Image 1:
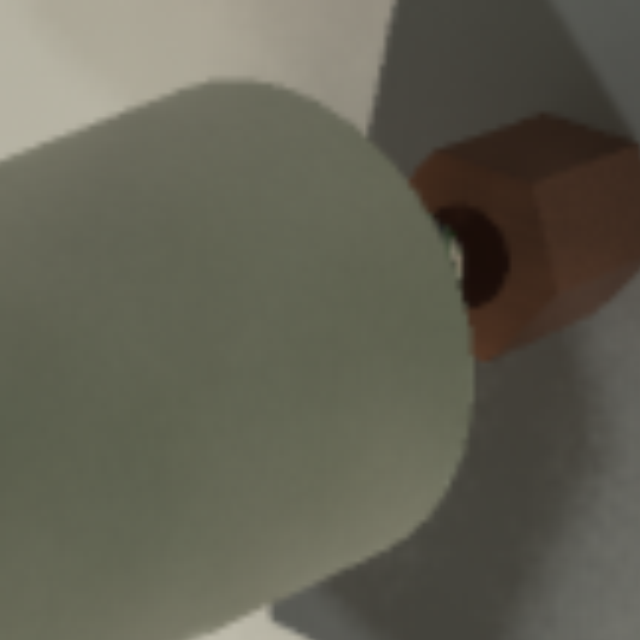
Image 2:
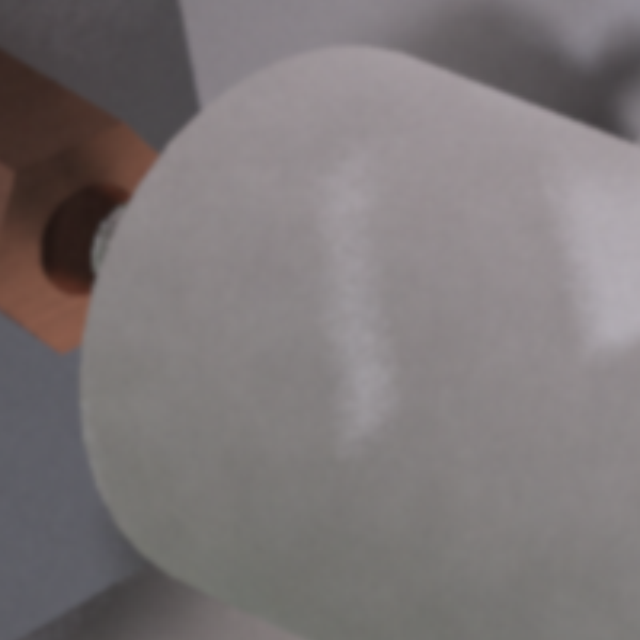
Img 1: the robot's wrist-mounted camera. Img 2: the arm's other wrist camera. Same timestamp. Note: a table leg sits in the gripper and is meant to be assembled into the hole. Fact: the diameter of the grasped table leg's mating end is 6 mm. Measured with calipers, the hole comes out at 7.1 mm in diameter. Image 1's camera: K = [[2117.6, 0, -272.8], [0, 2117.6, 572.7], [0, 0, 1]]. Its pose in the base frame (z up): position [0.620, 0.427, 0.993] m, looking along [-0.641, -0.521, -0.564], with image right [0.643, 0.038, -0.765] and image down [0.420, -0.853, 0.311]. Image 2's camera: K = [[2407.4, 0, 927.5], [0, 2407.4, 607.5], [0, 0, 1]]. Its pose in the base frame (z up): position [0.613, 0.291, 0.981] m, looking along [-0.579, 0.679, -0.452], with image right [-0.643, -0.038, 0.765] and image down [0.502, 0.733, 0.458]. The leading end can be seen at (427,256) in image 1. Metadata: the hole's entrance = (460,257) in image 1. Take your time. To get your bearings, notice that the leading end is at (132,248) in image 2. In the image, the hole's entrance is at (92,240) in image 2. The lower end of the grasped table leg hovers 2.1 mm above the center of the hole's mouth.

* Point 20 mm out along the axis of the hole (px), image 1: (276,330)
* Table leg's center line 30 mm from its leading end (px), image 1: (101,398)
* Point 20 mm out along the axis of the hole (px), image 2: (313,381)
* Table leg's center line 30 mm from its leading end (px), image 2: (502,409)
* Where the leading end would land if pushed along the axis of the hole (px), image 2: (109,233)
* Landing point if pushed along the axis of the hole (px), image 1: (446,249)
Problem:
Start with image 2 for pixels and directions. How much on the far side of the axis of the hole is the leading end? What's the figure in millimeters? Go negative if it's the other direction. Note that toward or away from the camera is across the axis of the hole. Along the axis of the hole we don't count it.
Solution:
0.8
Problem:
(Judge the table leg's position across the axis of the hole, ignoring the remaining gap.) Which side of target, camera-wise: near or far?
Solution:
Far.
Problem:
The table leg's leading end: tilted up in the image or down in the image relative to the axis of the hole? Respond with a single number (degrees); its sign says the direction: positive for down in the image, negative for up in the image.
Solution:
6
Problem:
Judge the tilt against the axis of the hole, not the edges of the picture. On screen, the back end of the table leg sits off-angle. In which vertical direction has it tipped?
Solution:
Up
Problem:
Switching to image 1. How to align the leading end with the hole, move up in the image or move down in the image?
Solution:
Down
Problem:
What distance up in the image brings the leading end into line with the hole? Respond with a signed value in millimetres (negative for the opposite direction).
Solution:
-0.8
